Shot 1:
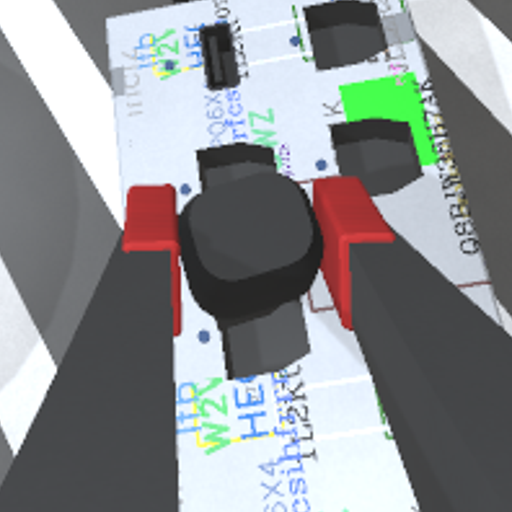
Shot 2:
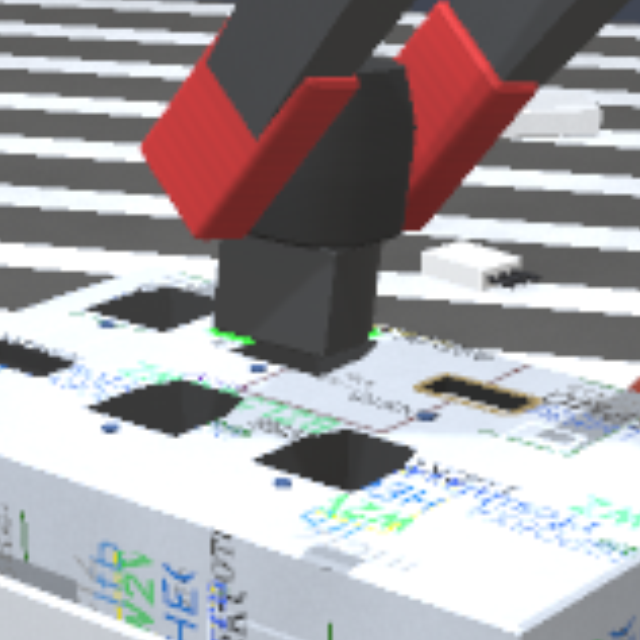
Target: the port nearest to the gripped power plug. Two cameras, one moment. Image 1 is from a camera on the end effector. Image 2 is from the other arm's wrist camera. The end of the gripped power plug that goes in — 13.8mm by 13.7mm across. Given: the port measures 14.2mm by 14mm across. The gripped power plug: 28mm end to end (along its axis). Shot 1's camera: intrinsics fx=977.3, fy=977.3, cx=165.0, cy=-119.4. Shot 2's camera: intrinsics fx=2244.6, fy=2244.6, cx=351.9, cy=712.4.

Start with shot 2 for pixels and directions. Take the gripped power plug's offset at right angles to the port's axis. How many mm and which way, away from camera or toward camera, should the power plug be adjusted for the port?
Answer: 4 mm toward the camera.

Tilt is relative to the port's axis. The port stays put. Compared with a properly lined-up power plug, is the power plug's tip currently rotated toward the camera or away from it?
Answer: The tip is rotated 5° toward the camera.

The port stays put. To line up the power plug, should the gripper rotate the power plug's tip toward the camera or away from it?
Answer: Rotate the tip 5° away from the camera.

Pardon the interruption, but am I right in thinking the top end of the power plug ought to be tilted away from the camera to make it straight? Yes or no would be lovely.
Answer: No

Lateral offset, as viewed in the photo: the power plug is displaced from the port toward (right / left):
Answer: Left

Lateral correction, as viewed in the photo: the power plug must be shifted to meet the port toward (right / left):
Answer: Right

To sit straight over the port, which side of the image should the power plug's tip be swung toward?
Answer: Right
